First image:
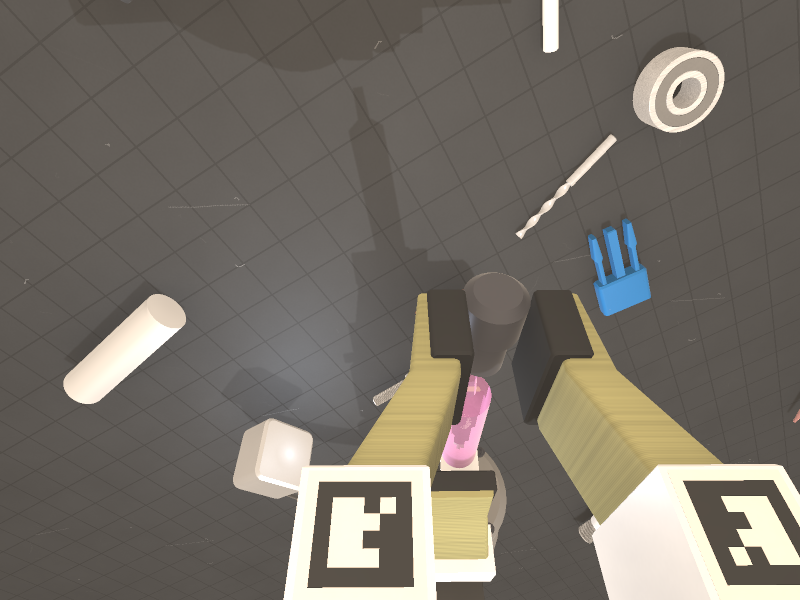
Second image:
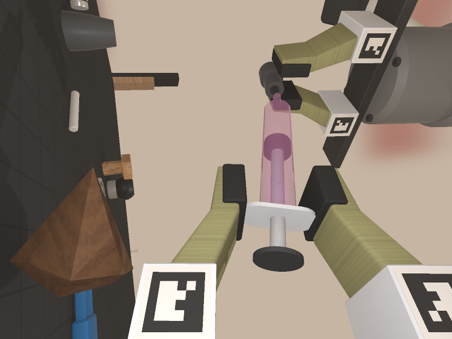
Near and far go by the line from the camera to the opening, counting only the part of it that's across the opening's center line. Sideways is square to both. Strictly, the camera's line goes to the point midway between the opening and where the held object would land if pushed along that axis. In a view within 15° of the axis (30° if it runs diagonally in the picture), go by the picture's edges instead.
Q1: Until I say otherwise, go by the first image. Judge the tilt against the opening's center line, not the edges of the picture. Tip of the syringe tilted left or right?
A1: Left
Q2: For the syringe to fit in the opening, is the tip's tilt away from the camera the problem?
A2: No
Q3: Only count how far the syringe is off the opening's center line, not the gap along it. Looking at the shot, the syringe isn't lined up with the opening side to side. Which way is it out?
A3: Left
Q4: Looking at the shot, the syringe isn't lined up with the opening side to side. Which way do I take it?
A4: Right
